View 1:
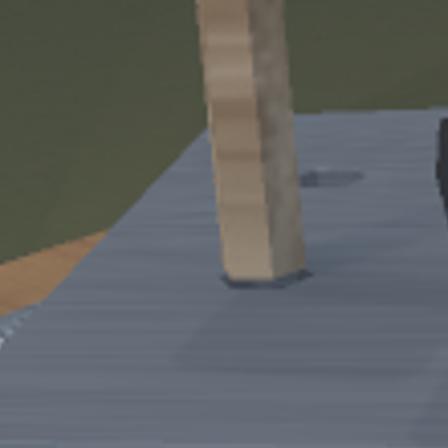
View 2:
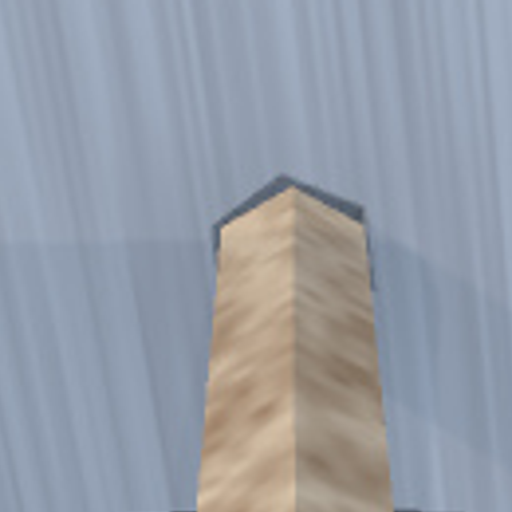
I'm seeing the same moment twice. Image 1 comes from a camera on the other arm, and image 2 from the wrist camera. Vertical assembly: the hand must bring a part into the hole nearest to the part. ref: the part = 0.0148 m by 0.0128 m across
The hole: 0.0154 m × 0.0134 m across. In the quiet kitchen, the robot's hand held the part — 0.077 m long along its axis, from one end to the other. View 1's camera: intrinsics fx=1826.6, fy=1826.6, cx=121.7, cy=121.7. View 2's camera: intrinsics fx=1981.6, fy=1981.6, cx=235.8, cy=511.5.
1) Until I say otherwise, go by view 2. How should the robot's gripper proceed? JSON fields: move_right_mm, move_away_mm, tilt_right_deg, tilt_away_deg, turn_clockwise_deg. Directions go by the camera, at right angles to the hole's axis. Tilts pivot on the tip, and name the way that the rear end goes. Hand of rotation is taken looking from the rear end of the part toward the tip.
{"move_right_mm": 0.0, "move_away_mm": 0.1, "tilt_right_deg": 0, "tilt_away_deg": 0, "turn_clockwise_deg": -7}
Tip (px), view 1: (264, 266)
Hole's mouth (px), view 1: (265, 275)
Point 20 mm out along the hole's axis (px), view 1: (254, 160)
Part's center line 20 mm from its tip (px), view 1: (253, 151)
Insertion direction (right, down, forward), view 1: [0.11, 0.97, 0.23]
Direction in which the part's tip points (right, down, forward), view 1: [0.11, 0.97, 0.23]
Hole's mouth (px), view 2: (293, 259)
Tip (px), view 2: (293, 265)
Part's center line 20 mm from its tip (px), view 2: (293, 350)
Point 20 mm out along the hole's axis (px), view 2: (294, 343)
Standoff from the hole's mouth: 2 mm
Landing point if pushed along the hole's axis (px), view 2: (293, 259)
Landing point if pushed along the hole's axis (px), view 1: (265, 275)
